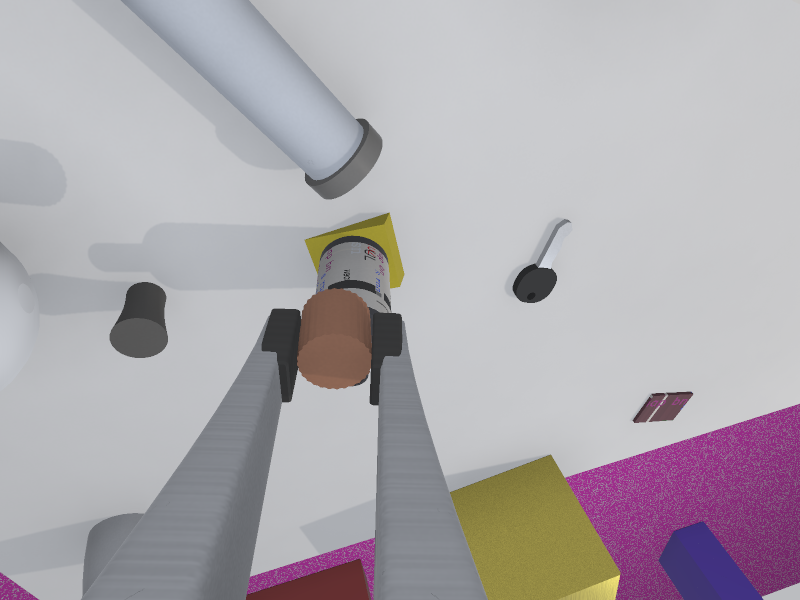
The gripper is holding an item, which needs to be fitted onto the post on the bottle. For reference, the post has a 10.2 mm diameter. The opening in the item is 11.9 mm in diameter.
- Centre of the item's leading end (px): (336, 316)
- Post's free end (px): (350, 375)
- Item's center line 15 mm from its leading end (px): (335, 356)
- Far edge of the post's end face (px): (350, 386)
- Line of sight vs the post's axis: 49°
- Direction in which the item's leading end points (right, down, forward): [-0.08, -0.60, 0.80]
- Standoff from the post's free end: 2 mm
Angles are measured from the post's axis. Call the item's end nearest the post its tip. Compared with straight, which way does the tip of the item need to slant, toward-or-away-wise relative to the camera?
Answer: Toward the camera
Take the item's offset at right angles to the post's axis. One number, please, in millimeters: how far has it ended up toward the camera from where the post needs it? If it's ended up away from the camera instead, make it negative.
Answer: +25 mm
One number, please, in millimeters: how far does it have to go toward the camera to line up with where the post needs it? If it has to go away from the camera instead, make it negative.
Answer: -25 mm
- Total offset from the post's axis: 26 mm
